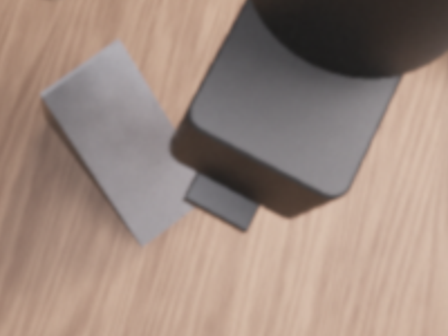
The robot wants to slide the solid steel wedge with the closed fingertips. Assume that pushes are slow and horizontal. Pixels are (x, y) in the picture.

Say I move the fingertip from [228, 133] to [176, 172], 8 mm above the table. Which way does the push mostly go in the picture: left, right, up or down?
left

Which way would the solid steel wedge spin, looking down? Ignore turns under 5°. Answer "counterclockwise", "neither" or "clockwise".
clockwise
